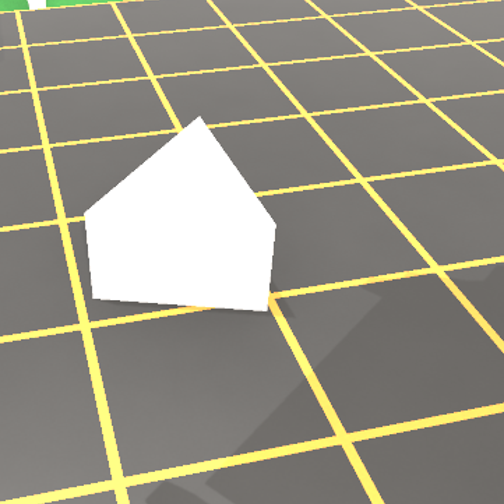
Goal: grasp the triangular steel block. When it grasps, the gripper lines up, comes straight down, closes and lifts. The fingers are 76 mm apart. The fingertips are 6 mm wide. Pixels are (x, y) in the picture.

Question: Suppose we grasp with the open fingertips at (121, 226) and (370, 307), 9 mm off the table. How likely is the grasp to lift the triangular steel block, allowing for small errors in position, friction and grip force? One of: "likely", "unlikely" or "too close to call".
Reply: likely
